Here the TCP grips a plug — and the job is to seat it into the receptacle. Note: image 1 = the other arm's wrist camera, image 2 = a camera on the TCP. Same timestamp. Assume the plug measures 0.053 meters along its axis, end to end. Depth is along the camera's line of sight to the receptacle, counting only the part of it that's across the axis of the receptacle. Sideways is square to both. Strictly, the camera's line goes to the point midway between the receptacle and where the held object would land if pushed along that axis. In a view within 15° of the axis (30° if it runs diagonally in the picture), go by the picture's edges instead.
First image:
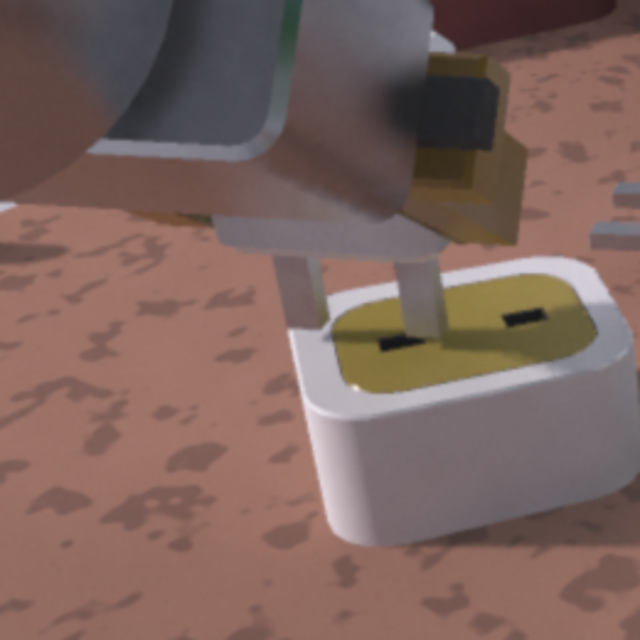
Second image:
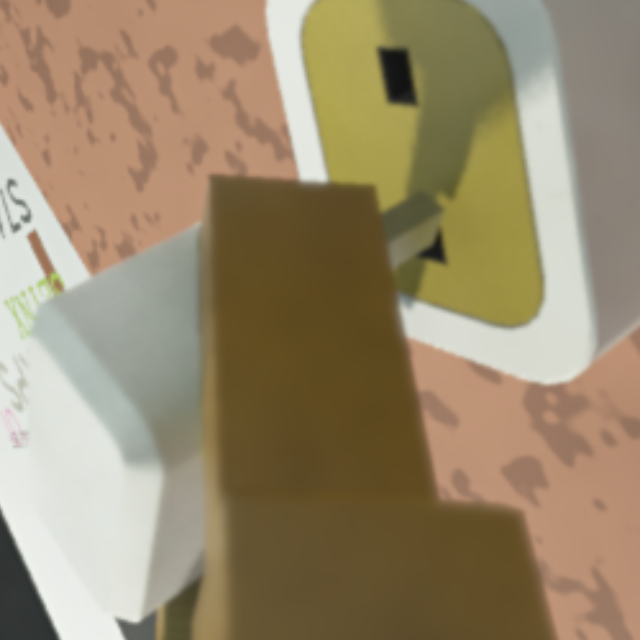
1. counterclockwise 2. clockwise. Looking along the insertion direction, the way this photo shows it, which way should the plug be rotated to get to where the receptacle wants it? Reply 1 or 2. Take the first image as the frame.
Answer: 1

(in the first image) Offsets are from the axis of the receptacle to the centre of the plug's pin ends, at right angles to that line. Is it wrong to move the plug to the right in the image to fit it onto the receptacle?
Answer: No
